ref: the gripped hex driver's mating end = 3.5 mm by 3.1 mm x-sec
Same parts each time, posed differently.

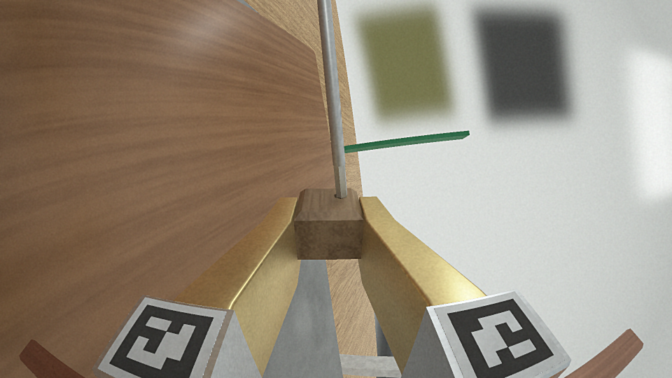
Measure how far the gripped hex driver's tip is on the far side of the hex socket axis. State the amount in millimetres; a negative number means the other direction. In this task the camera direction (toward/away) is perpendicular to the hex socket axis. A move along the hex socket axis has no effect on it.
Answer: -2
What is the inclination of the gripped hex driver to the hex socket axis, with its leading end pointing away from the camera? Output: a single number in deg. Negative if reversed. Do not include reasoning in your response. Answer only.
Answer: 1
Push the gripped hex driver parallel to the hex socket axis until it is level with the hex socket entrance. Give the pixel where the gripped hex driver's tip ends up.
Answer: (341,199)
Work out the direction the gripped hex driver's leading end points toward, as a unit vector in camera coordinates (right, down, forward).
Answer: [0.09, 0.91, 0.41]

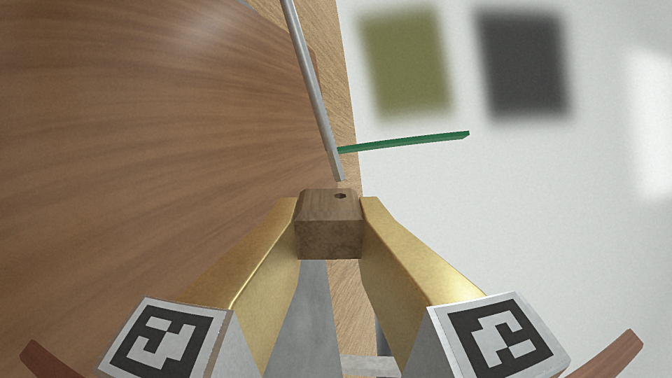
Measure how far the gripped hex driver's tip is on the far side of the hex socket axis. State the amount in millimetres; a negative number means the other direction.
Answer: 1
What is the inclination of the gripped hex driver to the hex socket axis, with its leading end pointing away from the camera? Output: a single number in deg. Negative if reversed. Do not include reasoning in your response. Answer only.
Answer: 0
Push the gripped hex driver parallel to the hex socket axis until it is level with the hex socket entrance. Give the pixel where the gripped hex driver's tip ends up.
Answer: (340,194)
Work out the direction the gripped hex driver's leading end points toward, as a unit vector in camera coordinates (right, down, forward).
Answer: [0.27, 0.88, 0.38]

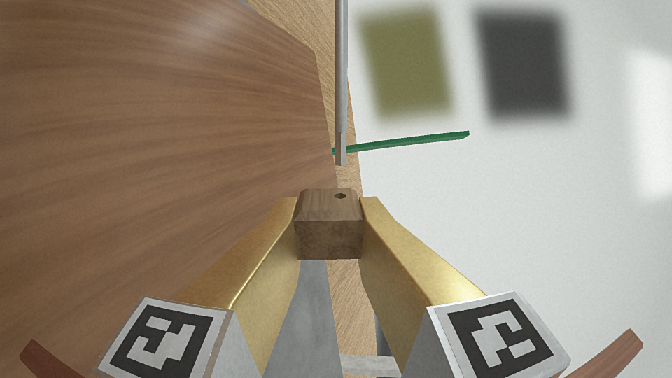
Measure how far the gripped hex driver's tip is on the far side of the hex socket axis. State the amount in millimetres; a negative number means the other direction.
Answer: 0
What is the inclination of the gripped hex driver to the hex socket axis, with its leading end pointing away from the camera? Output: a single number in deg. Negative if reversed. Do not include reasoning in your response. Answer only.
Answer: 0
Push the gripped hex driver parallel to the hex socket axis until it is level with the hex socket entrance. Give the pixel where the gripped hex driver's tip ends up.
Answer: (340,195)
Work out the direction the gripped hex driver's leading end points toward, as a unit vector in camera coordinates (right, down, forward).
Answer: [0.00, 0.91, 0.41]

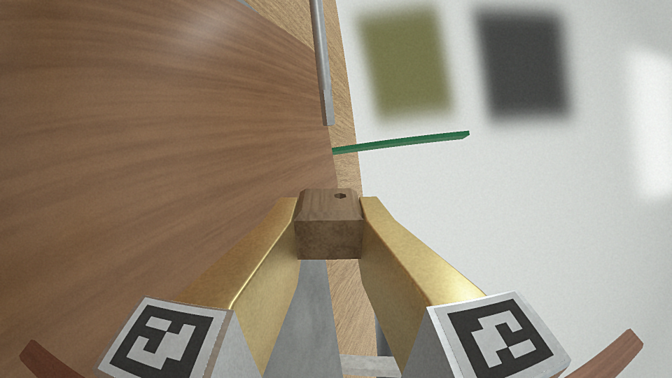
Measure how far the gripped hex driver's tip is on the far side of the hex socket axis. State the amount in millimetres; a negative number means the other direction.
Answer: 0
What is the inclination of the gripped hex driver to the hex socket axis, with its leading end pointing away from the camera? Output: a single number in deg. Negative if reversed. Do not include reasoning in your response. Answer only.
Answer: 0
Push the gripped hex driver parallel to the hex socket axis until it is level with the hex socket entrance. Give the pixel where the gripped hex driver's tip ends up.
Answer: (329,195)
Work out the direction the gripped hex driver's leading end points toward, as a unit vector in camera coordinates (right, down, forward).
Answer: [0.10, 0.91, 0.40]

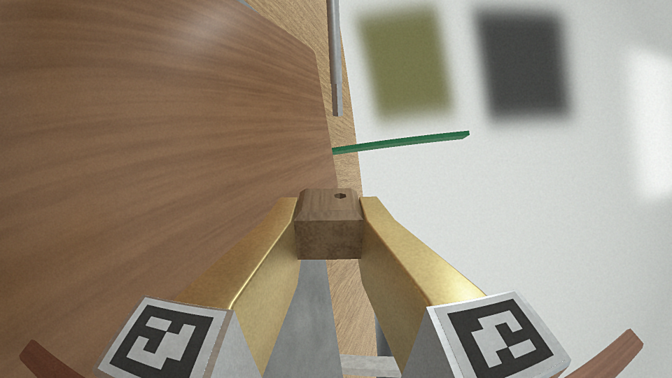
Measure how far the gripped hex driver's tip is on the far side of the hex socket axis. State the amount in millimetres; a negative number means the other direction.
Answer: 8
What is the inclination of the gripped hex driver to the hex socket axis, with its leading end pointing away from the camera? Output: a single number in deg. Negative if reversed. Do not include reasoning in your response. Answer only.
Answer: 5
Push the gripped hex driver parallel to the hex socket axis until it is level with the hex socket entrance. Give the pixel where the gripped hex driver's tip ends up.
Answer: (337,185)
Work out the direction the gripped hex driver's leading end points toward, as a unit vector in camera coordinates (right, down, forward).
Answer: [0.04, 0.87, 0.48]

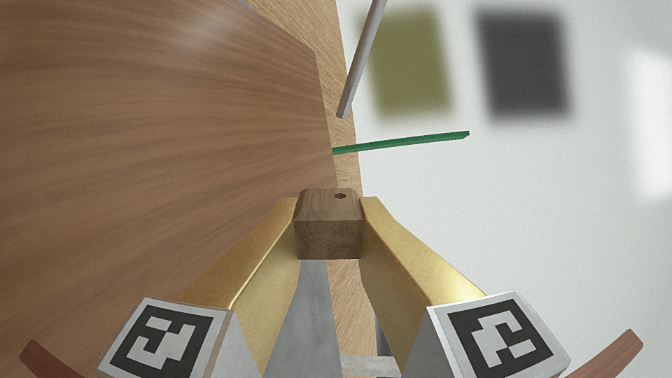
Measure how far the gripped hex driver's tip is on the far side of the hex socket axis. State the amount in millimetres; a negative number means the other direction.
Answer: 3
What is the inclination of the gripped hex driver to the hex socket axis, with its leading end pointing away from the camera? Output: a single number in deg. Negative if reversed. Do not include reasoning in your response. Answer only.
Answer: 13
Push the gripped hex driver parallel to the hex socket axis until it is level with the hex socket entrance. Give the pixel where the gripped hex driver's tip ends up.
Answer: (340,191)
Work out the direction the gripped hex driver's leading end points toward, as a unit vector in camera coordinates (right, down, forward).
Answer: [-0.28, 0.76, 0.59]

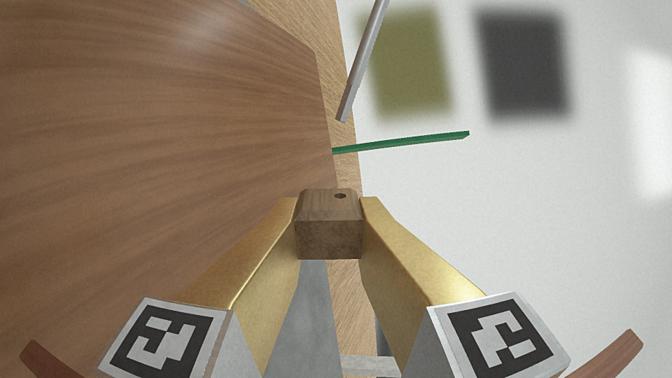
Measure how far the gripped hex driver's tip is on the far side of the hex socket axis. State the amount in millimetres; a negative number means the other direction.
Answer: -3
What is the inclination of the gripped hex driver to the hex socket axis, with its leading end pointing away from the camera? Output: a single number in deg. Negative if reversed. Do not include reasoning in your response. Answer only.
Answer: -1
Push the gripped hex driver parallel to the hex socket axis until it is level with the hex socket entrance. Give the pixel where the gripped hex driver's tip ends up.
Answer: (340,200)
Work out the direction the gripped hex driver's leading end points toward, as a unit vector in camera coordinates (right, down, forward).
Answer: [-0.31, 0.87, 0.38]

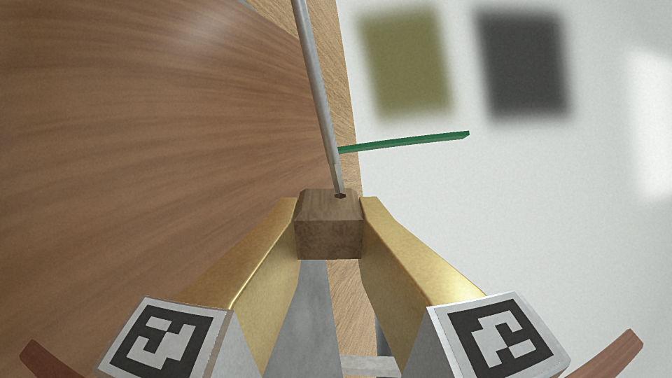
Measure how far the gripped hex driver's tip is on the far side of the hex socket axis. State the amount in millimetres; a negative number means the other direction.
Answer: 0
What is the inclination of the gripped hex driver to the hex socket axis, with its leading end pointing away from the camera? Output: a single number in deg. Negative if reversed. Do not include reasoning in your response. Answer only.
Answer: 8
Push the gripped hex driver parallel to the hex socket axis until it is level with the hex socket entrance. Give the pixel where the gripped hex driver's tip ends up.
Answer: (340,195)
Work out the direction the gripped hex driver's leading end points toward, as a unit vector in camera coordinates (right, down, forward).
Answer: [0.19, 0.83, 0.52]
